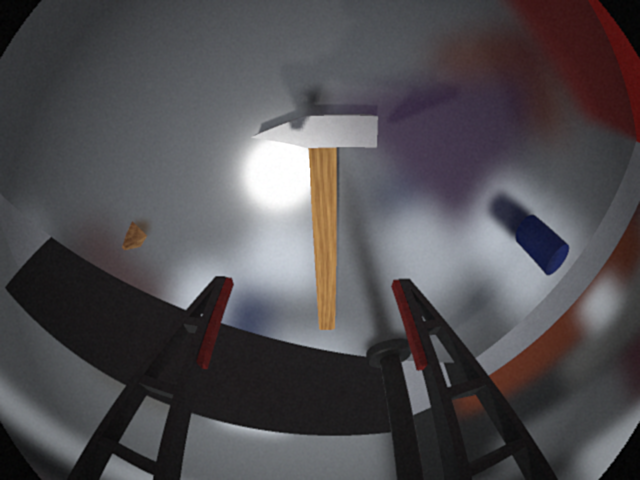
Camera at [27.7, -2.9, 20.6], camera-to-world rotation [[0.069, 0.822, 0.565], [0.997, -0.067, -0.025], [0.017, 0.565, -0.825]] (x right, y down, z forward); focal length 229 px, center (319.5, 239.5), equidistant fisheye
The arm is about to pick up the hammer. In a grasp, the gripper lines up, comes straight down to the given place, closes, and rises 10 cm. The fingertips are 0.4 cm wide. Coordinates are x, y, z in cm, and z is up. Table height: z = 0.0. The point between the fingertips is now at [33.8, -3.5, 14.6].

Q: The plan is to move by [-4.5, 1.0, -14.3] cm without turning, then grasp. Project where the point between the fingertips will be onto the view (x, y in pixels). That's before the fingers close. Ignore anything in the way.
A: [321, 120]

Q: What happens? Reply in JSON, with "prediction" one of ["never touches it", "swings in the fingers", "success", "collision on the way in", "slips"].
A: {"prediction": "collision on the way in"}
